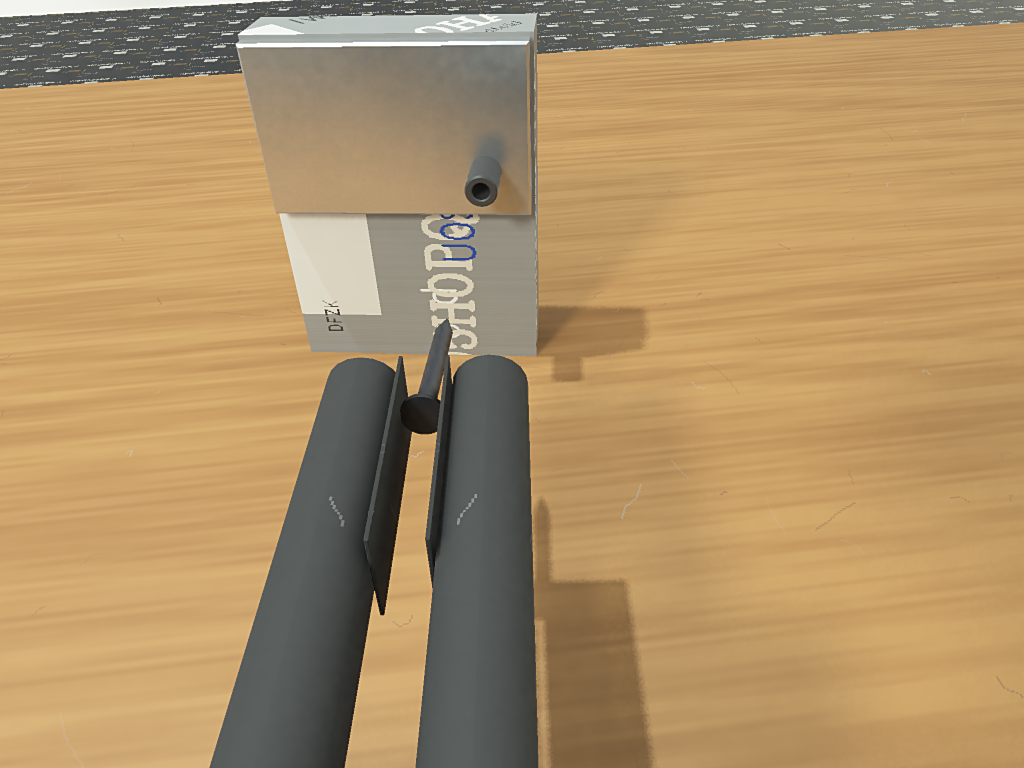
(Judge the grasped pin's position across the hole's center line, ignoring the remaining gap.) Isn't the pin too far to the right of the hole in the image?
No
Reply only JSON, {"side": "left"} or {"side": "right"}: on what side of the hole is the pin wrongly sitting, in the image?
{"side": "left"}
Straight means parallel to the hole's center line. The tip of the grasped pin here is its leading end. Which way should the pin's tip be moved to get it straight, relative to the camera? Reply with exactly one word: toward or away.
toward
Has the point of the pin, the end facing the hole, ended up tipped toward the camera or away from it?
Away from it
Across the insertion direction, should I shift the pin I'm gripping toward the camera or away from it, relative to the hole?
I should shift it toward the camera.
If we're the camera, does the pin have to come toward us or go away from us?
toward us
